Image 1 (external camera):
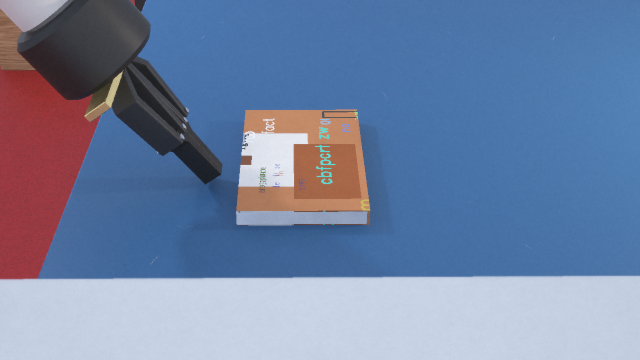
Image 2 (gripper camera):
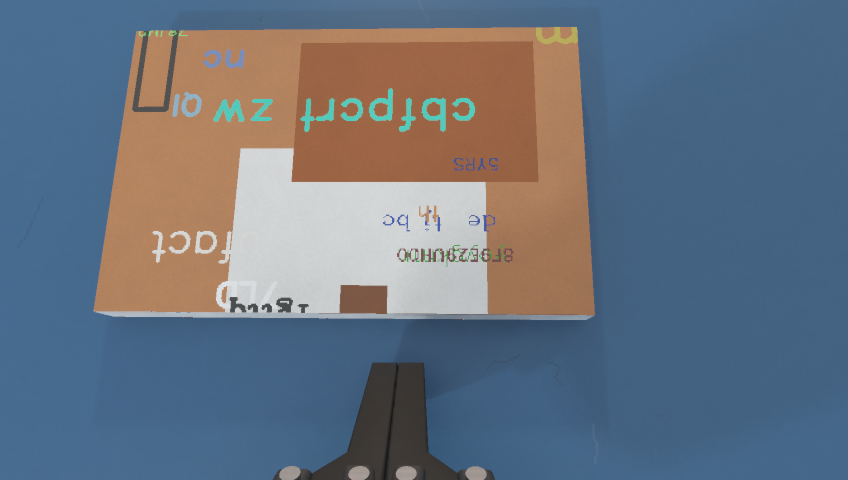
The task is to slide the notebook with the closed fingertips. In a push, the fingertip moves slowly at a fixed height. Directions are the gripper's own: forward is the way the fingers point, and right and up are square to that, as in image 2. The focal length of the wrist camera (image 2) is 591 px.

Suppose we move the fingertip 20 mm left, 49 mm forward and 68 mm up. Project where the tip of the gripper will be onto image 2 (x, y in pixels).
(341, 129)

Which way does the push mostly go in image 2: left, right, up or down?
up

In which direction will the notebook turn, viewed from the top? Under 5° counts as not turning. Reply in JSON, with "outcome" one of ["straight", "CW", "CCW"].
{"outcome": "straight"}
